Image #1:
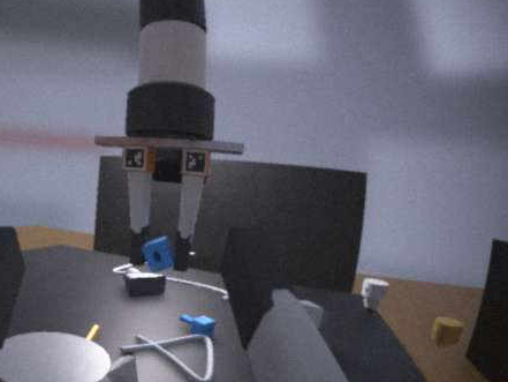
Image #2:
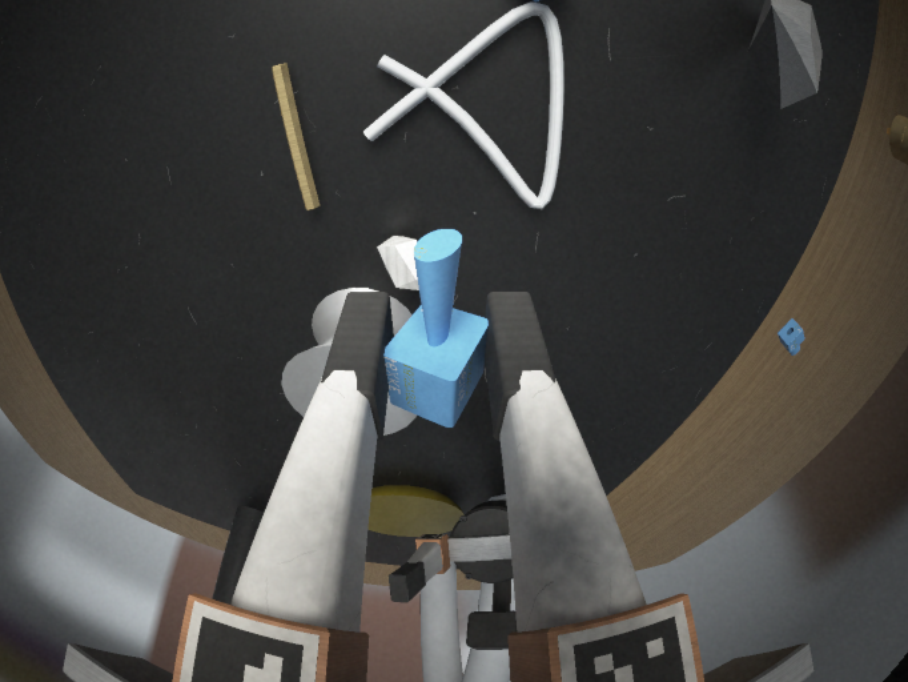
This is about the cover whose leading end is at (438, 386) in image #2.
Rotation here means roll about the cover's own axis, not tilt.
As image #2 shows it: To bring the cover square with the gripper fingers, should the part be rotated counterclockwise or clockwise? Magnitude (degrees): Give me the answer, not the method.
counterclockwise, 26°
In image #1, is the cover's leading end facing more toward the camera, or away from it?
toward
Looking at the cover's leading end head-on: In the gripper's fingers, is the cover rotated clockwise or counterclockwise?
counterclockwise
